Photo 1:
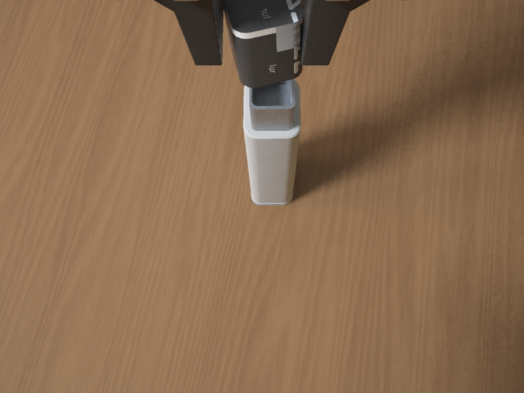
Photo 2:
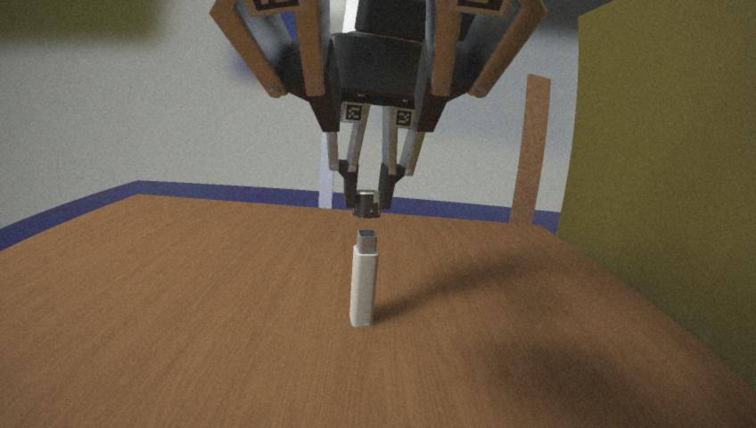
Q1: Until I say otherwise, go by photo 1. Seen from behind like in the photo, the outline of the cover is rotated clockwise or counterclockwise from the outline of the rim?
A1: counterclockwise
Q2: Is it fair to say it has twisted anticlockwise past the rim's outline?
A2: Yes
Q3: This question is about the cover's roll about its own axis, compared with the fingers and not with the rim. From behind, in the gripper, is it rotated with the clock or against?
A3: against
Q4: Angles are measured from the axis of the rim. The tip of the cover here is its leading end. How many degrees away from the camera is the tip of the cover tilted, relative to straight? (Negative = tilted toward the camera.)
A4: -6°
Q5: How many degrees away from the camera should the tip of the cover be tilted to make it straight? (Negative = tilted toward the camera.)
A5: 6°
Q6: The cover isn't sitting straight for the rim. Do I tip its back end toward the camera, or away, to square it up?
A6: Toward
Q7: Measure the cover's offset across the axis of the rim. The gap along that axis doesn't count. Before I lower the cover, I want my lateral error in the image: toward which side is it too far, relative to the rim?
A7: The left.
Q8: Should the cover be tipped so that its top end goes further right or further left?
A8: right
